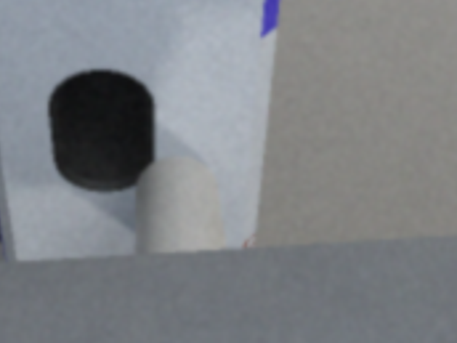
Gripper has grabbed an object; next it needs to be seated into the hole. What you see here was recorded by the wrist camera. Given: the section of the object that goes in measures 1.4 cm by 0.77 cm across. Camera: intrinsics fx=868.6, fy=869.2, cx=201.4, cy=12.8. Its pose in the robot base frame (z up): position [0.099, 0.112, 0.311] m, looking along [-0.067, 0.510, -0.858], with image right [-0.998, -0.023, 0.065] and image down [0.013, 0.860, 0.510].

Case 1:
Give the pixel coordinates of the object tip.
(178,216)

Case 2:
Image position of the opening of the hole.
(103,134)

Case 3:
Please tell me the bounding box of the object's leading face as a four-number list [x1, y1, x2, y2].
[138, 156, 217, 272]

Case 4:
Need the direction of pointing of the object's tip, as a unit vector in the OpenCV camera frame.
[-0.06, -0.37, 0.93]

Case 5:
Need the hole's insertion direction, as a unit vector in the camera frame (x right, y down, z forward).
[-0.06, -0.61, 0.79]

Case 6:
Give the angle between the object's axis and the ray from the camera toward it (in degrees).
35°

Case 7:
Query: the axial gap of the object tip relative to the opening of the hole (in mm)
1.9 mm

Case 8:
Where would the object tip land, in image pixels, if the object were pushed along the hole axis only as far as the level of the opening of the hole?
(177,200)

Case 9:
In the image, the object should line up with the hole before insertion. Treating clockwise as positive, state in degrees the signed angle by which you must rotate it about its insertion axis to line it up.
+3°

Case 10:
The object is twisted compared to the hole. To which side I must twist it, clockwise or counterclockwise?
Clockwise

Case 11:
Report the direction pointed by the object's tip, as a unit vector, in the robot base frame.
[0.00, 0.16, -0.99]

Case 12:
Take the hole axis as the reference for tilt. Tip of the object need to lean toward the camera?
Yes

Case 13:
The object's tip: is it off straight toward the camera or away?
Away, by 16°.

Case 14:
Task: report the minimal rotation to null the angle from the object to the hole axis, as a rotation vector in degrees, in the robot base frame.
[-16, 0, 0]

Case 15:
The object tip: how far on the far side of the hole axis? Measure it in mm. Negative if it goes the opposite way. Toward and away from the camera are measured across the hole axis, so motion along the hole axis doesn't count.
+9.1

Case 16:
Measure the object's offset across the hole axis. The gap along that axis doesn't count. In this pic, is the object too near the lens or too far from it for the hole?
Too far

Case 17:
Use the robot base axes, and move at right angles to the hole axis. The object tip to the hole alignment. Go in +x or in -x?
+x

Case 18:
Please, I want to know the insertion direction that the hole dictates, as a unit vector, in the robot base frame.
[-0.01, -0.12, -0.99]
